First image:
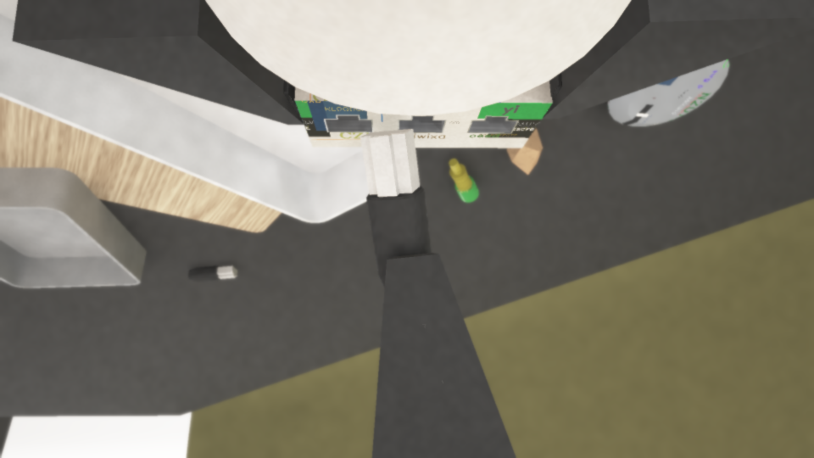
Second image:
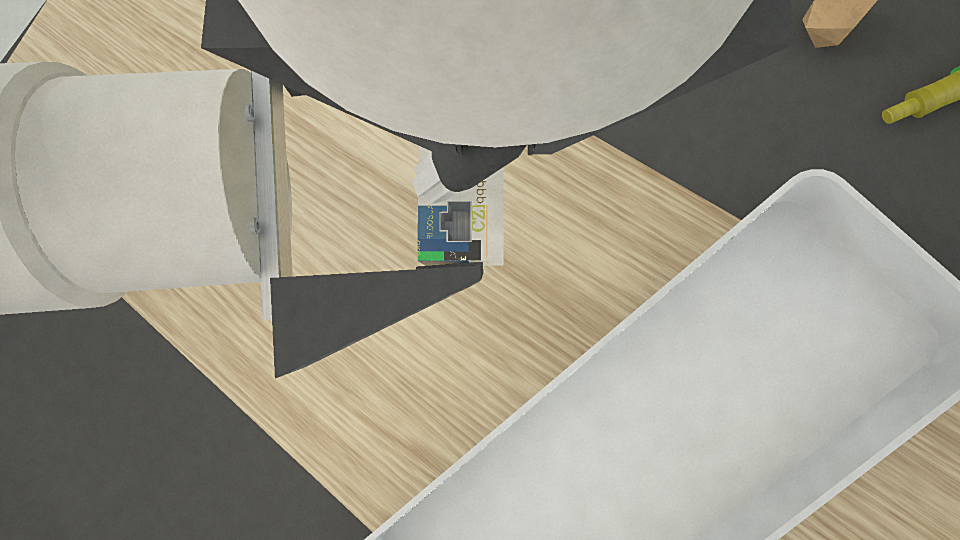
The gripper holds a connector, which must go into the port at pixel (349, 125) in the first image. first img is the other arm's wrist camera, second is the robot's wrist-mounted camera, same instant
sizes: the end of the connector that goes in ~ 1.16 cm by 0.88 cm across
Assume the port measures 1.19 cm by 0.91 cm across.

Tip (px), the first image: (386, 132)
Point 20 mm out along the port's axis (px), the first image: (348, 197)
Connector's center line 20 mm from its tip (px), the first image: (397, 209)
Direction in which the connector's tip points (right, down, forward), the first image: [-0.12, -0.94, -0.32]
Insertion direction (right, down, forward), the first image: [-0.02, -0.97, 0.25]
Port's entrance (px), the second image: (459, 221)
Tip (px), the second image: (430, 184)
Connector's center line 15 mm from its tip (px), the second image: (453, 166)
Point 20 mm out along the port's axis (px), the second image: (453, 208)
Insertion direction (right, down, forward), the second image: [0.03, 0.08, 1.00]
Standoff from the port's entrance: 5.9 mm
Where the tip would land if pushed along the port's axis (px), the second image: (432, 189)
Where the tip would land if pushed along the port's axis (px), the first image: (386, 110)
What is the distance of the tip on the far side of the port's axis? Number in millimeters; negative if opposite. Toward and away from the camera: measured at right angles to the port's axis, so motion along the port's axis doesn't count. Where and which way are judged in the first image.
-8.7
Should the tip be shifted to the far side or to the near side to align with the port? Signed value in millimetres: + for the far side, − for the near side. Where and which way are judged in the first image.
8.7
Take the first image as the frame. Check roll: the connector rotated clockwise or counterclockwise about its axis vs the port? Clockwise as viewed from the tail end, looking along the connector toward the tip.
Counterclockwise
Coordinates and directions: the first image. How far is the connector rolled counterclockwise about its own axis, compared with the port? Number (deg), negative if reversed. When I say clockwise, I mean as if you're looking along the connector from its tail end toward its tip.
23.1
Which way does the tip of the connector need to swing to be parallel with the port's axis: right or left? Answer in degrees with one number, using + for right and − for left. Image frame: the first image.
9.1
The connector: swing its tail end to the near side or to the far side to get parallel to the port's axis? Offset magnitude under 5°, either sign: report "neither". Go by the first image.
Near side
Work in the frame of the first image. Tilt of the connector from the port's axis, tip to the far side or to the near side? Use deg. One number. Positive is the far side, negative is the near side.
-32.6
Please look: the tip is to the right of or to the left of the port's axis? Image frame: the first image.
Right
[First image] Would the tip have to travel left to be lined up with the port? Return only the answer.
Yes
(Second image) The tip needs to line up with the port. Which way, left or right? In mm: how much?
8.2 mm right
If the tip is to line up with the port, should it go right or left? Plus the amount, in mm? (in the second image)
8.2 mm right
